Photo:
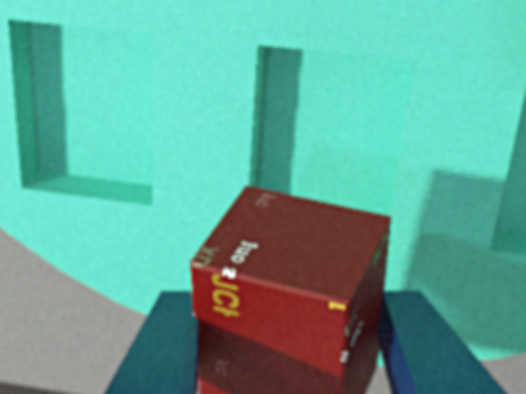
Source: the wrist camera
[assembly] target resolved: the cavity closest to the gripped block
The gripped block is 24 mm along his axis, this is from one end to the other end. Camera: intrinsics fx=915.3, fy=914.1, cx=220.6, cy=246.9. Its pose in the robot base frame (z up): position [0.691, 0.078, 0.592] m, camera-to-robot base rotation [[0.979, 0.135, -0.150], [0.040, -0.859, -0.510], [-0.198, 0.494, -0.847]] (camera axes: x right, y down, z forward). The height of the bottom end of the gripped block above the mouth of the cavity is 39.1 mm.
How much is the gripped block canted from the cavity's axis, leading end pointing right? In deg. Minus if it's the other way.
11

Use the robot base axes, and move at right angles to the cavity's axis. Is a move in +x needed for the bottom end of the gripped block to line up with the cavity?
no

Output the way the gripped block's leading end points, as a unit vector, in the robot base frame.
[0.21, 0.15, -0.97]

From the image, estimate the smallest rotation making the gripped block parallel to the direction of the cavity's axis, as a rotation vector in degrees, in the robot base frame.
[-9, 12, 0]

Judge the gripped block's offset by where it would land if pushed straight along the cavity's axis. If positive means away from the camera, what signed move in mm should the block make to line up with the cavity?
-8.3 mm

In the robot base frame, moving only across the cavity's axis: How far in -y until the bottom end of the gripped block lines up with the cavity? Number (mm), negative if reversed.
-8.6

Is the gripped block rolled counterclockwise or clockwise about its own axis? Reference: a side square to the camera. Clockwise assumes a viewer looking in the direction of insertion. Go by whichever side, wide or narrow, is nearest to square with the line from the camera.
counterclockwise

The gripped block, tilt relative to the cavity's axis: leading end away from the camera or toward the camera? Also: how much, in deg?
toward, 10 degrees

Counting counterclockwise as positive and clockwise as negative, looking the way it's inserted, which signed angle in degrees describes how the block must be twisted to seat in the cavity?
-2°

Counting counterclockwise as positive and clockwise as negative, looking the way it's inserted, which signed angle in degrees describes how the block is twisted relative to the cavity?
2°

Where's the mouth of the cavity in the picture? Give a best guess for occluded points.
(325, 144)

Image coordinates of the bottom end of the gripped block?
(315, 276)

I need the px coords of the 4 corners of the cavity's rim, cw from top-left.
(257, 44), (415, 60), (388, 237), (246, 218)

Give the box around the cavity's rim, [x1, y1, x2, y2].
[246, 44, 415, 237]

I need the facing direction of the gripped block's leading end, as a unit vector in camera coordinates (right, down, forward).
[0.41, -0.57, 0.71]

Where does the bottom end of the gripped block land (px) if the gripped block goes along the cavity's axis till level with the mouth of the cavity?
(335, 182)
